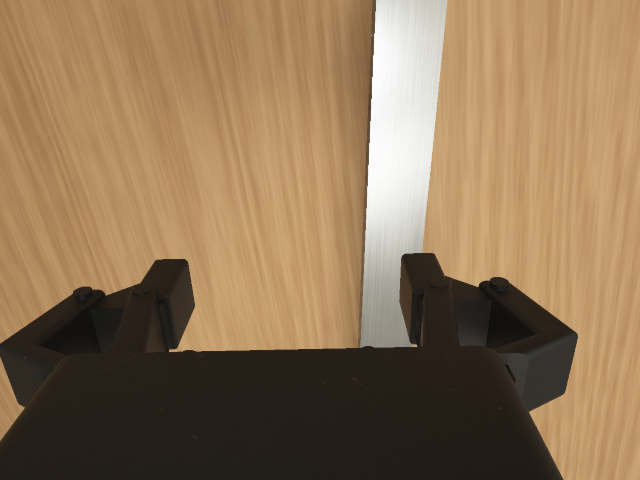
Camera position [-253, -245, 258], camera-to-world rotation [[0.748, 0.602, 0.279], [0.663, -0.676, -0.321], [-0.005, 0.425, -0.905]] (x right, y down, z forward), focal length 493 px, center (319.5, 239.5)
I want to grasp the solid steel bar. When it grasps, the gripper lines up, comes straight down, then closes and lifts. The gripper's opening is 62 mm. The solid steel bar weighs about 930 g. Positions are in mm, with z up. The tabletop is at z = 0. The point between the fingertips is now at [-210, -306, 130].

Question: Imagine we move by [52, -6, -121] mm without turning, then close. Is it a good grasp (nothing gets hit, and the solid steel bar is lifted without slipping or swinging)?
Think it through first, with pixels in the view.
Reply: Open fingertips: [314, 234] and [426, 231]
Their height above the table: 9 mm
Way in: clear.
The fingers overlap it by 8 mm from their tips.
Width at the pads: 31 mm
Once gripped, the pads press on it head-on.
Weight: about 930 g
Center of mass: [392, 224], 5 mm horizontally from the middle of where it's gripped
The pads can hold that.
Answer: Yes
